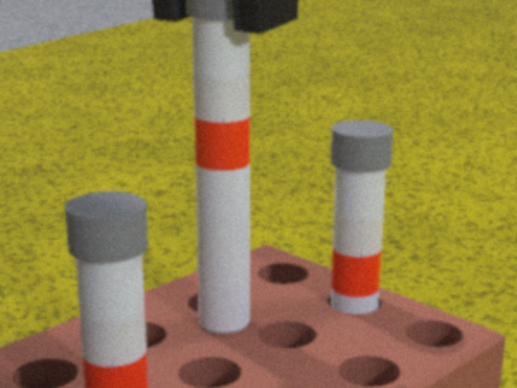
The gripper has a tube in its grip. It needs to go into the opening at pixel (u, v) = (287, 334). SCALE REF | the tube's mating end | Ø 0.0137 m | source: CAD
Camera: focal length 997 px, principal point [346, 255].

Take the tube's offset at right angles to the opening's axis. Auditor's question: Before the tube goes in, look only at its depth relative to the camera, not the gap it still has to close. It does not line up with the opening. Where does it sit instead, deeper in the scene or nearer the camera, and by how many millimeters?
Deeper in the scene, 6.2 mm

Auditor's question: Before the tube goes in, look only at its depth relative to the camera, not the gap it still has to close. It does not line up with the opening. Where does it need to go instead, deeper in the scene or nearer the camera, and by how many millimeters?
Nearer the camera, 6.2 mm

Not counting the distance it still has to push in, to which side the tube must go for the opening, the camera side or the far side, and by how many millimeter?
To the camera side, 6.2 mm.

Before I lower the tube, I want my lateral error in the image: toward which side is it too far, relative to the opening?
The left.
